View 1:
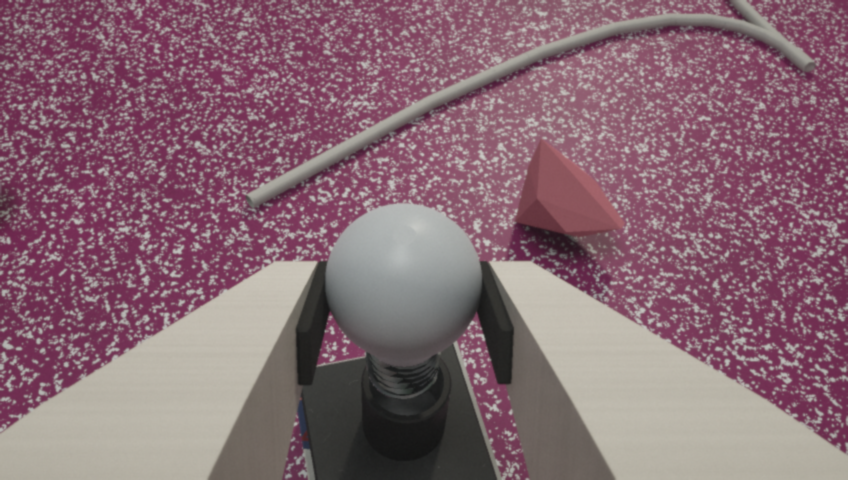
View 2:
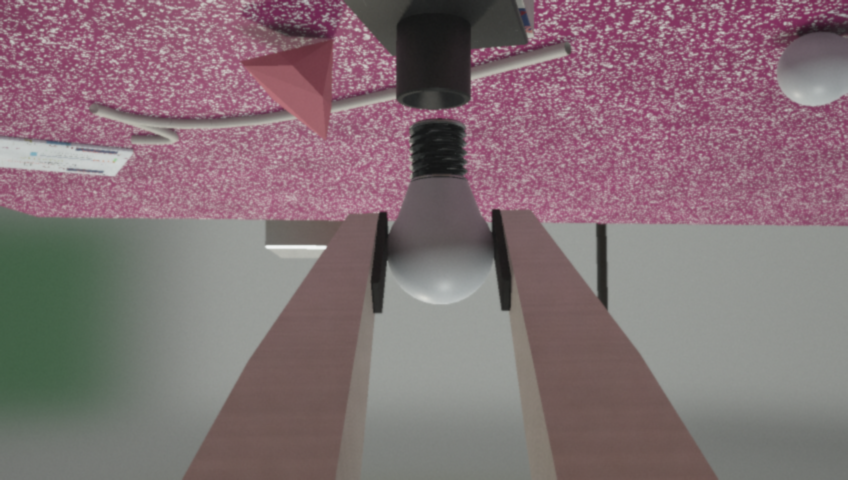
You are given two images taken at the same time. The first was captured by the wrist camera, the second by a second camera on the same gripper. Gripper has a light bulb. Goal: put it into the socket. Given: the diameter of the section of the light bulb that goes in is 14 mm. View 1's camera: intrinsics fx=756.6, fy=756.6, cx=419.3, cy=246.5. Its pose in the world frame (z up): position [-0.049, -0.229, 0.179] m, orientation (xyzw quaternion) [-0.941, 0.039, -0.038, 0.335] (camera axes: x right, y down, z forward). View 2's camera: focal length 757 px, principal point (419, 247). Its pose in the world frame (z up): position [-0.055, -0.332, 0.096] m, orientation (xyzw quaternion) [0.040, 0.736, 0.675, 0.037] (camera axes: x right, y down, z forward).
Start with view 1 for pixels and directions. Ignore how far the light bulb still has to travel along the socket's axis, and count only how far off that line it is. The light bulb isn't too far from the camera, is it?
No, it isn't.
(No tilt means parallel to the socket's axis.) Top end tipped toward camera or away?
toward
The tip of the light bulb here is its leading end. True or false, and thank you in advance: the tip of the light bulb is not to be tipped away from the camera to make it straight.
True
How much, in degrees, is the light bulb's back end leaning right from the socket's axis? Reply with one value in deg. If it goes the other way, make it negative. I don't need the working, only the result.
-1
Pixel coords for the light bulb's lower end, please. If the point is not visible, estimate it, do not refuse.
(402, 367)
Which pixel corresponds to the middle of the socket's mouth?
(406, 380)
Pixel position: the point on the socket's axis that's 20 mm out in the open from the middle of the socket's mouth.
(410, 325)
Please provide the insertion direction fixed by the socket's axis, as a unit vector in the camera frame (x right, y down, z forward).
[-0.05, 0.63, 0.77]
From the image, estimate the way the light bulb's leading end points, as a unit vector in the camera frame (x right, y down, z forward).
[-0.02, 0.59, 0.81]
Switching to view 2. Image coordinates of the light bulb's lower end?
(437, 126)
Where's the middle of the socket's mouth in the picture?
(433, 100)
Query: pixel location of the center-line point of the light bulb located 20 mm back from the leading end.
(439, 209)
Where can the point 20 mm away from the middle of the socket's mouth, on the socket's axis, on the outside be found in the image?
(433, 183)
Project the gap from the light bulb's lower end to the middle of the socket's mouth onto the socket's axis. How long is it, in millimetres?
6.6 mm
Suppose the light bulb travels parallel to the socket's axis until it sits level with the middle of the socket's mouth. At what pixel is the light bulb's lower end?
(437, 99)
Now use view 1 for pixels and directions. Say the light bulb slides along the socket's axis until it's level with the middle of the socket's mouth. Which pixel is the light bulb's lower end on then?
(401, 384)
